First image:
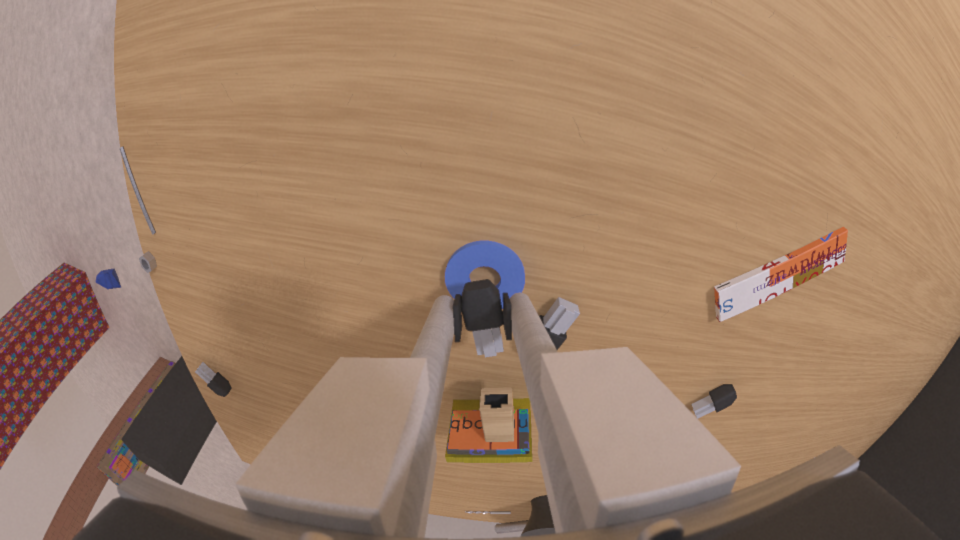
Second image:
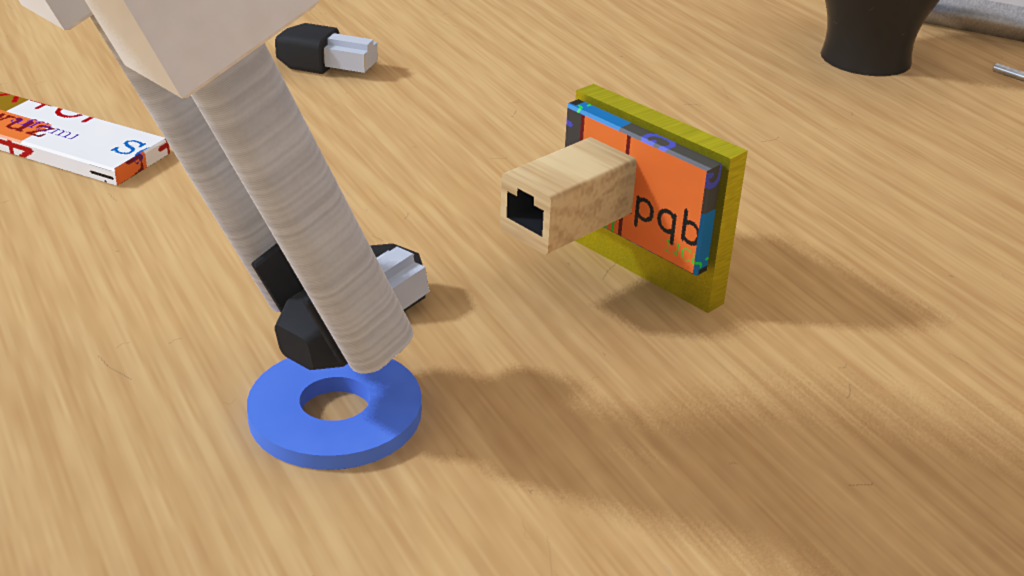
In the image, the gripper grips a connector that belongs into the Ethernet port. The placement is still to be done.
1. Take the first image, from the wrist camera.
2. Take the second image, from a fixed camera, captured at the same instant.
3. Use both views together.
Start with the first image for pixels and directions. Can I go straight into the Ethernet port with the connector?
Not yet. Swing the connector's rear end 4° right and 7° closer to the camera, pivoting on its tip. Turn it 4° clockwise, as seen from its rear end. Move the connector 0.11 cm closer to the camera. Then guide it straight in.
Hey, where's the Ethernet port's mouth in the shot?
(496, 399)
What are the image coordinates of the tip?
(490, 349)
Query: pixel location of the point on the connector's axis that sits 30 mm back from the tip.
(478, 291)
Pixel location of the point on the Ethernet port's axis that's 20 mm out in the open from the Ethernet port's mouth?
(493, 373)
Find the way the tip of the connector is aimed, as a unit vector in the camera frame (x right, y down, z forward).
[0.18, 0.90, 0.41]
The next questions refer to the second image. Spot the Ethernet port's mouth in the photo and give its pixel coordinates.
(524, 213)
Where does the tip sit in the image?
(409, 270)
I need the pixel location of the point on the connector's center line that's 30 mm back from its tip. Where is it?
(305, 339)
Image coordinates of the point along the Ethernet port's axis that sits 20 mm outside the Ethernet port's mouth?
(461, 242)
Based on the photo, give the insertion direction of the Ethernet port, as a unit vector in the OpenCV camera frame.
[0.72, -0.36, 0.59]
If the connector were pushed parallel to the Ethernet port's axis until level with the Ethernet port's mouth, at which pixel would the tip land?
(524, 218)
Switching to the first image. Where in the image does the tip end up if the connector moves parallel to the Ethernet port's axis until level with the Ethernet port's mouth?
(496, 397)
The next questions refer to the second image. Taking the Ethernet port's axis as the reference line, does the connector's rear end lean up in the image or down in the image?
down
